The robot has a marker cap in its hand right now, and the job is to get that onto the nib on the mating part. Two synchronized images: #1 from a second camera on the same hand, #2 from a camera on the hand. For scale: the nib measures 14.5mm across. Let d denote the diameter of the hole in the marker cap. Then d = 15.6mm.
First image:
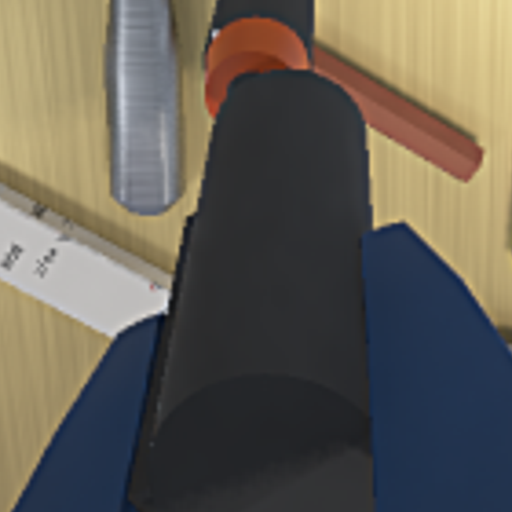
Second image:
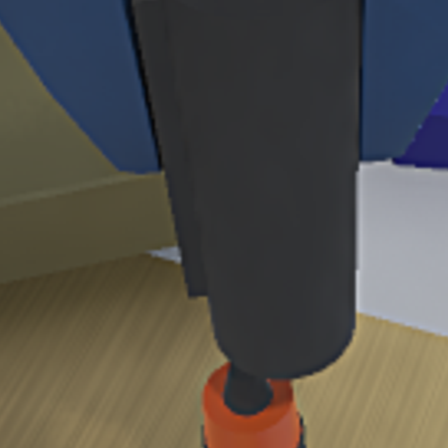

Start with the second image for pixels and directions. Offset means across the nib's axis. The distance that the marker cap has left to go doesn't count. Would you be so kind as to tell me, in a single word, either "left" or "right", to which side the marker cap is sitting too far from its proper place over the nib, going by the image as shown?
right
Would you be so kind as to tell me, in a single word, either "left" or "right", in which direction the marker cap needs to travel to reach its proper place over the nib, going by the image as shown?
left
